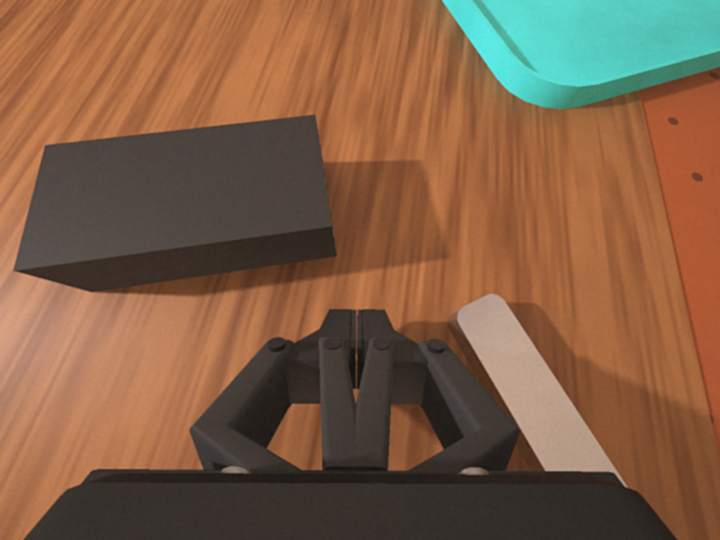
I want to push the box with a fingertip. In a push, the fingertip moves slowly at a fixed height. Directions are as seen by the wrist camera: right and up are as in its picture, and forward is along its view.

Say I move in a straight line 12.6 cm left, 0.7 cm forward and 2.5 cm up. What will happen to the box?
It slides, and turns clockwise by about 10° (seen from above).
